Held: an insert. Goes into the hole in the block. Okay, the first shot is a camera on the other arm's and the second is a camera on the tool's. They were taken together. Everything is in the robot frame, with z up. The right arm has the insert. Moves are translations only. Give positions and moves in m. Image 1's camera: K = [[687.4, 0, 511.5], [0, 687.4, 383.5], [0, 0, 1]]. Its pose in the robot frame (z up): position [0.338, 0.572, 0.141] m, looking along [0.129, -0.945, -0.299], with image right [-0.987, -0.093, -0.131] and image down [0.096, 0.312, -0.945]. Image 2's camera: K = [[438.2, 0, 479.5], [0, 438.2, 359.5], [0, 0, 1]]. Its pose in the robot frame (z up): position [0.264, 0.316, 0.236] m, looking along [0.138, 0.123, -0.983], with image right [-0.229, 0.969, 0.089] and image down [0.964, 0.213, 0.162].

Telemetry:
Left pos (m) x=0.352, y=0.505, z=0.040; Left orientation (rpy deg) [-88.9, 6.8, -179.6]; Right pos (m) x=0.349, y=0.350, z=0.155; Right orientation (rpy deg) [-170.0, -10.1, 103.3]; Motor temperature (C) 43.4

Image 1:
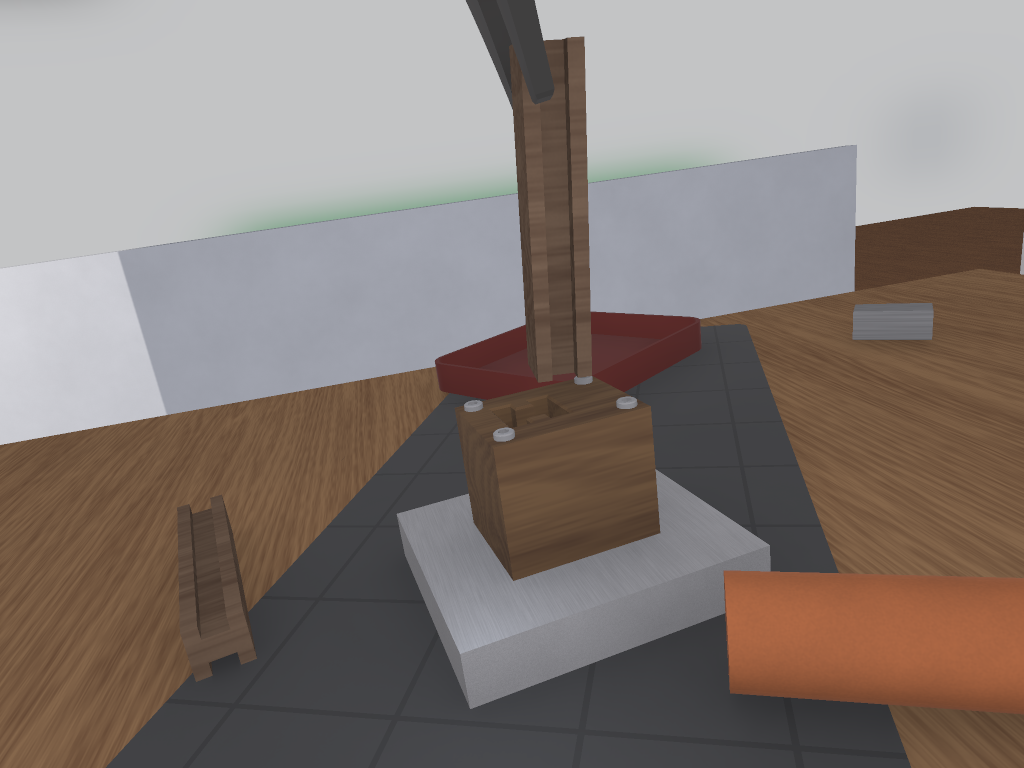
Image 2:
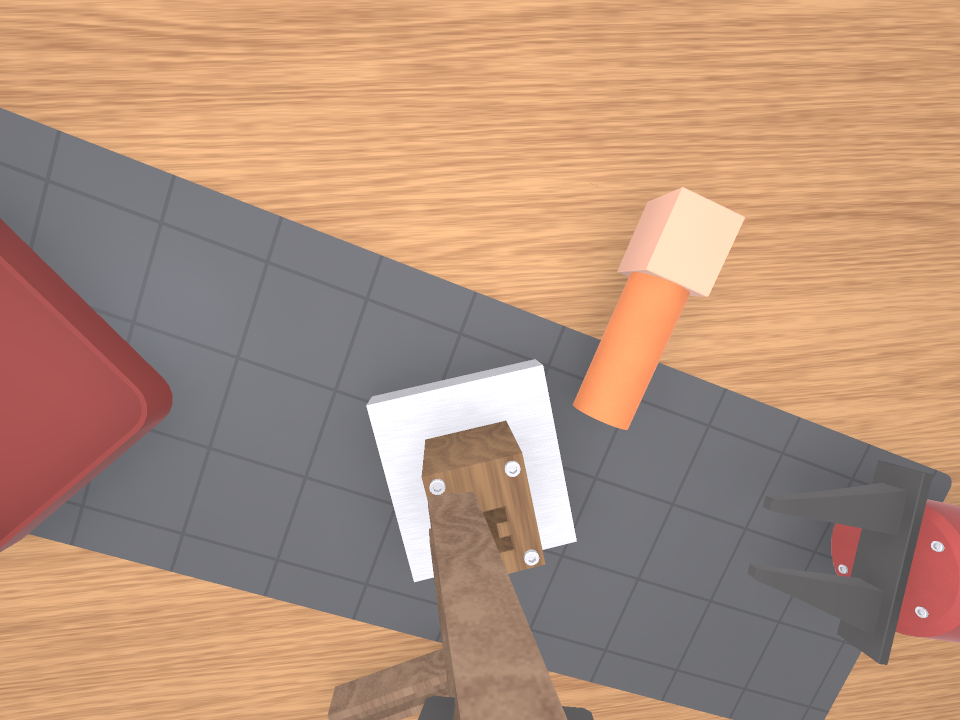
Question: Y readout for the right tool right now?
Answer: 0.350 m

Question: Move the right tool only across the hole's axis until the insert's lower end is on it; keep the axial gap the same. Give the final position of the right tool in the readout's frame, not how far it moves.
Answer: x=0.359, y=0.368, z=0.155
